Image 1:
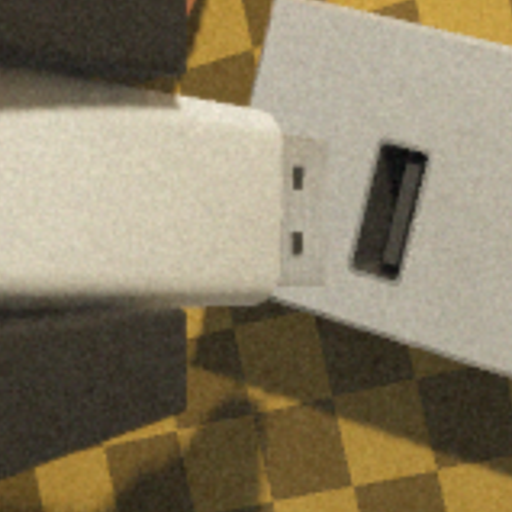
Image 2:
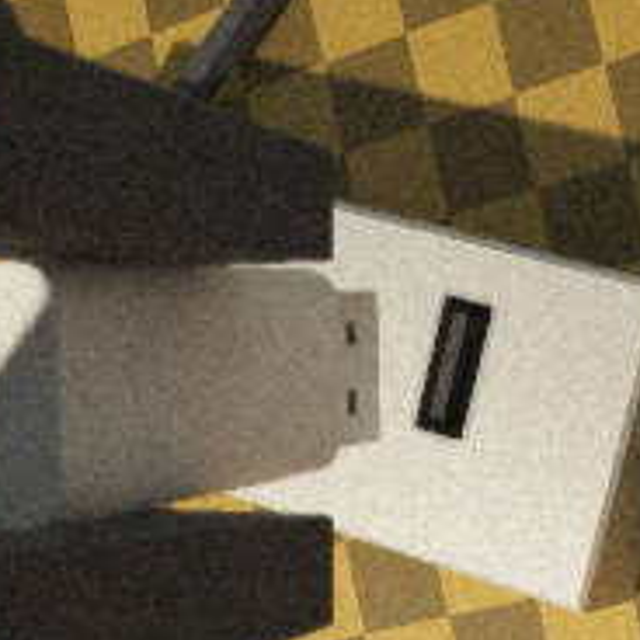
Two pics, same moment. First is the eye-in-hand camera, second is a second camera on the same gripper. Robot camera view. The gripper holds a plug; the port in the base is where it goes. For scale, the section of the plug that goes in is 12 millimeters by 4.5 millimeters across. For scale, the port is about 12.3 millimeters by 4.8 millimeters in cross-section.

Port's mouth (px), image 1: [389, 211]
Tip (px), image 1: [304, 213]
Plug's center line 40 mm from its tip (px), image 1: [22, 190]
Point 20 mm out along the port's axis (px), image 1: [303, 213]
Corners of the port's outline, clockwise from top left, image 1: [382, 141], [429, 154], [397, 282], [350, 267]
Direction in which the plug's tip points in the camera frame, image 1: [0.49, 0.05, 0.87]
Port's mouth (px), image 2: [453, 367]
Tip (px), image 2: [354, 365]
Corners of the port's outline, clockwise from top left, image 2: [446, 293], [494, 306], [461, 441], [413, 427]
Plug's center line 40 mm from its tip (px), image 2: [87, 388]
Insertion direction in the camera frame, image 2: [0.44, 0.00, 0.90]
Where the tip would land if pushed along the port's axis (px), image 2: [454, 368]
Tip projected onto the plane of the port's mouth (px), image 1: [388, 211]
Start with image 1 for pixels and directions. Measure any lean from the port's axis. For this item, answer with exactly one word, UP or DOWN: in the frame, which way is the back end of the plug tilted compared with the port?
UP
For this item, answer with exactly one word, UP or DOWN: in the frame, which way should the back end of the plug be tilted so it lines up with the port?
DOWN
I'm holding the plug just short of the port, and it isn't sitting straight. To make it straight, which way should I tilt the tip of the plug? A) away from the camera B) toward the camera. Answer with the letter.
A
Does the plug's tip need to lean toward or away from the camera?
It needs to lean away from the camera.
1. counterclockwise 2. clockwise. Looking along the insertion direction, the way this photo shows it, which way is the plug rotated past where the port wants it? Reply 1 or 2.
1
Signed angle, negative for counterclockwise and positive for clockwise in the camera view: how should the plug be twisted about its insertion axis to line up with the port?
15°
